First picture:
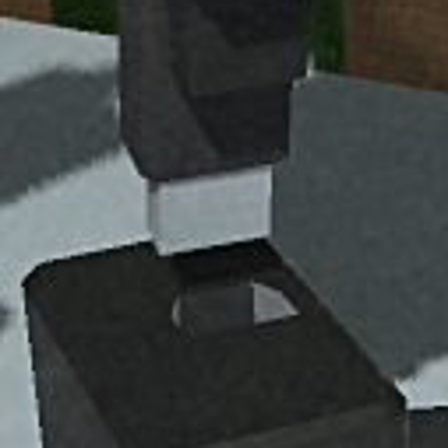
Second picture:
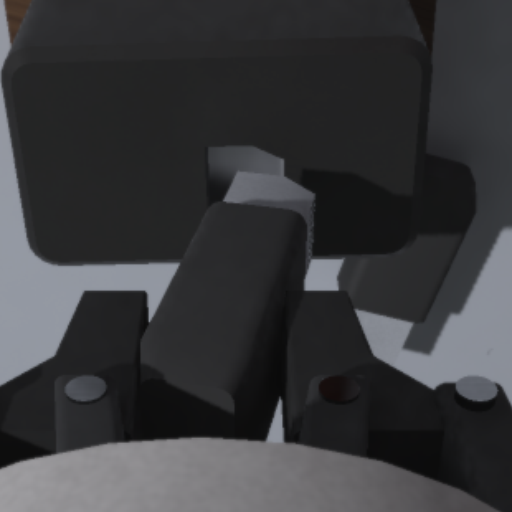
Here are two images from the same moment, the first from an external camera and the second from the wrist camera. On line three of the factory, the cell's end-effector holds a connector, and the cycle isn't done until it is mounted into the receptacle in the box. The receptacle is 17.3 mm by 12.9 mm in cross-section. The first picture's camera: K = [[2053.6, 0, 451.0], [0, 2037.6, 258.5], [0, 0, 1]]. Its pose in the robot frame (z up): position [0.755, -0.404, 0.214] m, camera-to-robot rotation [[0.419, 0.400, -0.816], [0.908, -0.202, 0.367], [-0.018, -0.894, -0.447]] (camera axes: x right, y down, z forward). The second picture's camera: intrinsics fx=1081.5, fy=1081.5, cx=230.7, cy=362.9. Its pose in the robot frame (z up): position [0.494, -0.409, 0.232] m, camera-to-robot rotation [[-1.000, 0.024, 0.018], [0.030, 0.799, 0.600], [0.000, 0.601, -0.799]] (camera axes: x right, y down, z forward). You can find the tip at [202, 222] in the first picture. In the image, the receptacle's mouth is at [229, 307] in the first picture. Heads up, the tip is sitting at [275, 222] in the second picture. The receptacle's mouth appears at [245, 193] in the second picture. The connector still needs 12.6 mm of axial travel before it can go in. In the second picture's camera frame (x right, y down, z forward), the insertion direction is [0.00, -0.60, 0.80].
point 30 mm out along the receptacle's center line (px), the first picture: [215, 123]
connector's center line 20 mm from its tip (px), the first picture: [204, 112]
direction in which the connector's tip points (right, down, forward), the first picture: [-0.09, 0.78, 0.62]
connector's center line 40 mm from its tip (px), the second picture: [212, 377]
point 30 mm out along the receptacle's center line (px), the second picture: [247, 292]
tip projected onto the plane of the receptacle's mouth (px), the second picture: [273, 184]
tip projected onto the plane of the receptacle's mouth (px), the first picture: [208, 297]
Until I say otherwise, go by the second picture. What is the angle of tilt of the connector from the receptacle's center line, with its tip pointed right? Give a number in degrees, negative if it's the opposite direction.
+13
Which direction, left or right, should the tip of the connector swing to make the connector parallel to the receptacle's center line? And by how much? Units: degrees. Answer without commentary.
left, 13 deg
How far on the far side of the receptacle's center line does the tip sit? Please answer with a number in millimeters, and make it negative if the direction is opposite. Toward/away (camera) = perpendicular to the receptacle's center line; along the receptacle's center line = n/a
-1.5
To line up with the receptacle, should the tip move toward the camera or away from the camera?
away
